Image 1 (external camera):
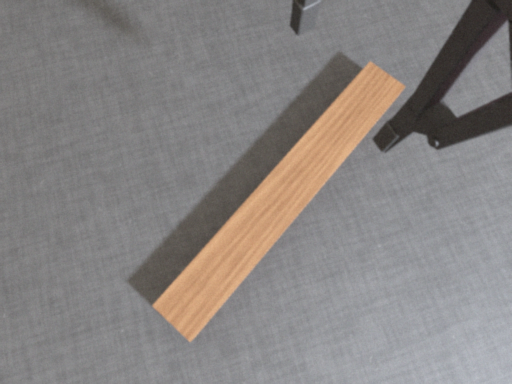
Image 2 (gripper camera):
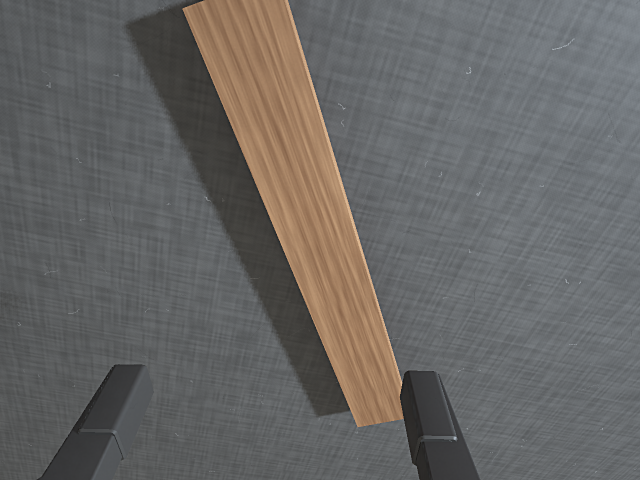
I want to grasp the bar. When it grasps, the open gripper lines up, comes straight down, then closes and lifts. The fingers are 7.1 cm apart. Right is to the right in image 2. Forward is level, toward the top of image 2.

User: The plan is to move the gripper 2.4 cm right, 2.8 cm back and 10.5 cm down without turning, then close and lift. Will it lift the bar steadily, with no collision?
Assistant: Yes.

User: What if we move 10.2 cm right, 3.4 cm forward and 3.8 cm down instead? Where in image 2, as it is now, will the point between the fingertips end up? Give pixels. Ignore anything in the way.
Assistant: [601, 212]
